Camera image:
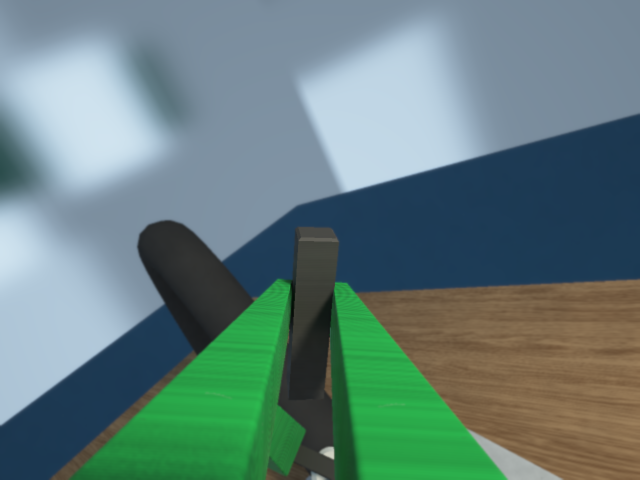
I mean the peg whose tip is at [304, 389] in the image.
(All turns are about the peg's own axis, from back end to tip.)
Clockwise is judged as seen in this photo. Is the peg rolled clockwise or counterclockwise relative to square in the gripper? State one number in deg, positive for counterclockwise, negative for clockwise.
8
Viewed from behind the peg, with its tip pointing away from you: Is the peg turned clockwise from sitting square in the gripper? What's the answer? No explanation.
no
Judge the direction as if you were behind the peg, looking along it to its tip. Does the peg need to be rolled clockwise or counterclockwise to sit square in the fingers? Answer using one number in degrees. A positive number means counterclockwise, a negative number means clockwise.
-8
